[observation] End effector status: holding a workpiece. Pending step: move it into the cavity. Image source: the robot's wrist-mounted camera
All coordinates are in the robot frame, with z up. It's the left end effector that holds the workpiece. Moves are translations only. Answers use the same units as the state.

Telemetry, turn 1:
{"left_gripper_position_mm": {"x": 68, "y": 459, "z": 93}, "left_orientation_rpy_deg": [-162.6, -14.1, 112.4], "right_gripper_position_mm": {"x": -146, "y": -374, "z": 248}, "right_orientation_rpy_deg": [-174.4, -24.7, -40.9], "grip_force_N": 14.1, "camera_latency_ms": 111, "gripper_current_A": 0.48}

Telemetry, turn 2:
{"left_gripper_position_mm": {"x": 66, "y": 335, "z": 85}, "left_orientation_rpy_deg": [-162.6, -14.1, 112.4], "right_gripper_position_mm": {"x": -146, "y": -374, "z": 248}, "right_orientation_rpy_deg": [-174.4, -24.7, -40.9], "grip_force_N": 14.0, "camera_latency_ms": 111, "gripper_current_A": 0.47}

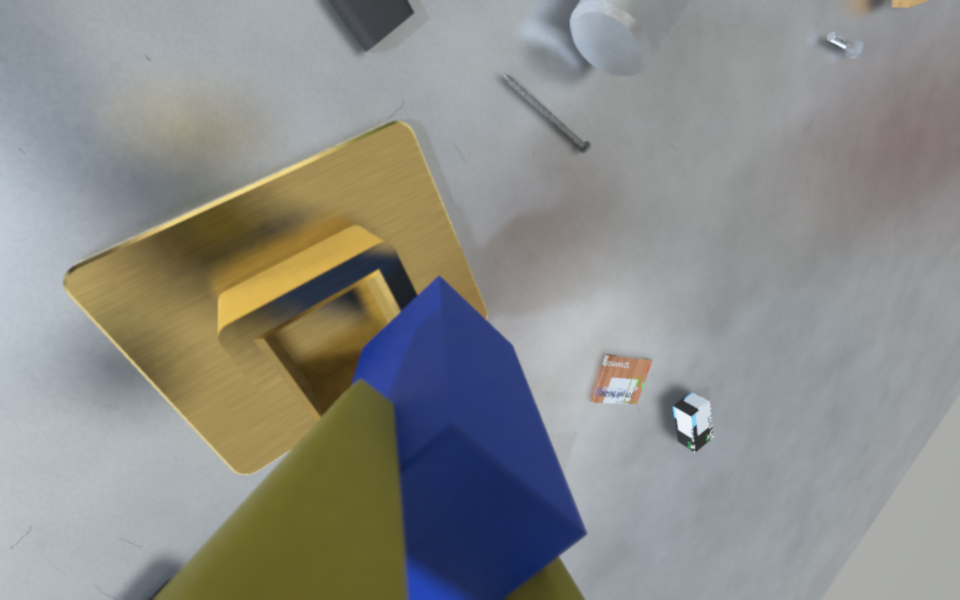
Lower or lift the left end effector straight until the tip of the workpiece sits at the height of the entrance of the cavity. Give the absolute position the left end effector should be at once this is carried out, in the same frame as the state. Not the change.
{"x": 66, "y": 335, "z": 73}
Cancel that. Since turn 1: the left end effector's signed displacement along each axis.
{"x": -2, "y": -124, "z": -8}
